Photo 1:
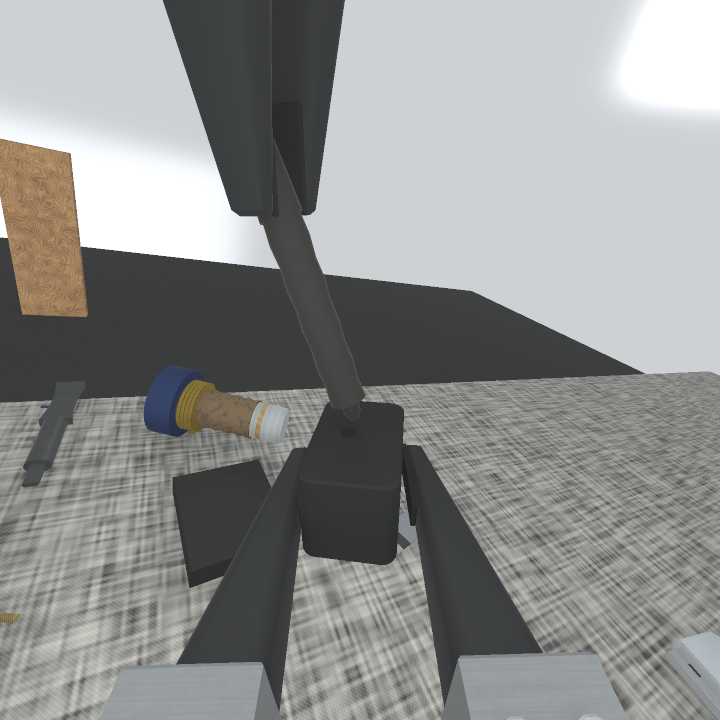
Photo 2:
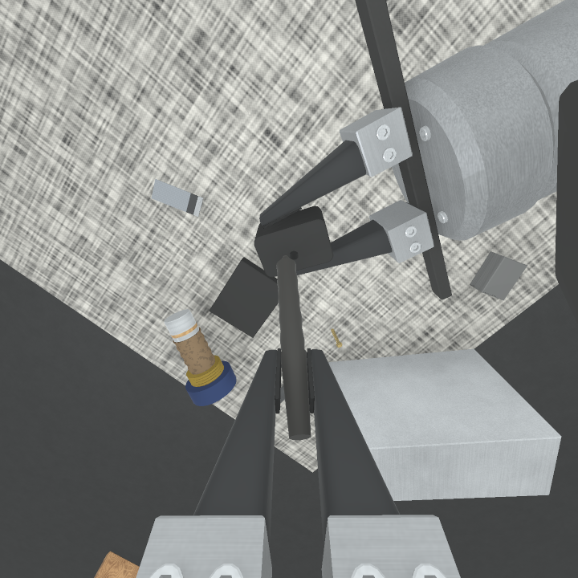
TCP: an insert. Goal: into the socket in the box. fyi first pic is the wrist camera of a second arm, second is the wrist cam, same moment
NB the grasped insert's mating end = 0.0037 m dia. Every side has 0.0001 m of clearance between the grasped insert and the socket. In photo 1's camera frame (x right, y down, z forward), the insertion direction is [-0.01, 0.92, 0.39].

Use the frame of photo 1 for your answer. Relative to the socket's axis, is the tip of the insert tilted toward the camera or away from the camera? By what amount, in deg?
toward, 5°

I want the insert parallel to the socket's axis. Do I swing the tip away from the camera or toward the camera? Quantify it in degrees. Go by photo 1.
away, 5°
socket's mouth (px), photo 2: (293, 255)
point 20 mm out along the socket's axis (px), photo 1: (347, 345)
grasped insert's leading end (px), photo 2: (285, 257)
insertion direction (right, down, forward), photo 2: [0.01, -0.53, 0.85]
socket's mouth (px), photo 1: (348, 432)
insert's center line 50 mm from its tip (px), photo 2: (294, 373)
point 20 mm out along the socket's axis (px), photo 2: (294, 279)

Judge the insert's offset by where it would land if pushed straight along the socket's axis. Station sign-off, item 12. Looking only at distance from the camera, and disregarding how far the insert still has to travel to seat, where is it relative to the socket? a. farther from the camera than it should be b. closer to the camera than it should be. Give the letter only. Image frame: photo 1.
a

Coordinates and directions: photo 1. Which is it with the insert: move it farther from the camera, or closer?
Move it closer to the camera, 3.1 mm.

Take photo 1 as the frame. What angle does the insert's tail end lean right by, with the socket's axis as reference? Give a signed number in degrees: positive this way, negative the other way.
-18

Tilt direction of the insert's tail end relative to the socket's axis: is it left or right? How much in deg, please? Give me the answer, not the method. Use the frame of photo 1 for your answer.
left, 18°
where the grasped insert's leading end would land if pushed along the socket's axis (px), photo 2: (285, 255)
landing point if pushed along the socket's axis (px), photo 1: (354, 424)
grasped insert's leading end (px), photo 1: (354, 418)
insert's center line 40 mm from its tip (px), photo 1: (288, 235)
